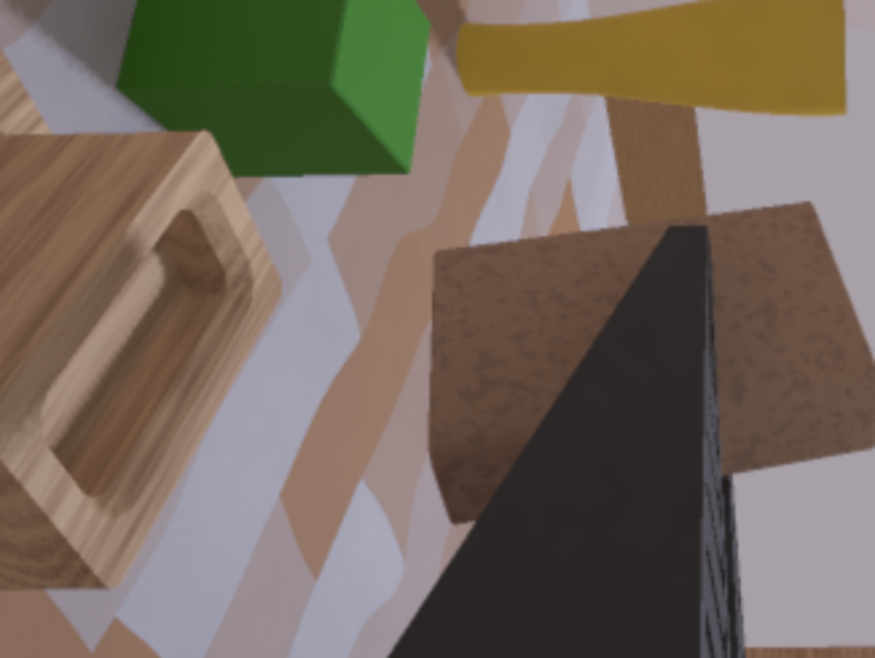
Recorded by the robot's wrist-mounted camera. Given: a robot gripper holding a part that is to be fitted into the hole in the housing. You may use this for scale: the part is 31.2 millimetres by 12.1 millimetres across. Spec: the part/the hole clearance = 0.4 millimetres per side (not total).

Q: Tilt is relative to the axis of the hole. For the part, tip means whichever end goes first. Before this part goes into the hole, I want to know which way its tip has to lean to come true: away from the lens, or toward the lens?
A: Away from the lens
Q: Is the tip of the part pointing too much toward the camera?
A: Yes
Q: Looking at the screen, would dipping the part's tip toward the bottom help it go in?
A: No
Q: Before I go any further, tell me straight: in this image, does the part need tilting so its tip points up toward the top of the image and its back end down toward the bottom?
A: Yes
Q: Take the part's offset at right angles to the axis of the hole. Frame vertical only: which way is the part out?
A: Toward the bottom
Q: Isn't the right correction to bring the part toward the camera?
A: Yes
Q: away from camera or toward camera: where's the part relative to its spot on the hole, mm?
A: away from camera, 2 mm
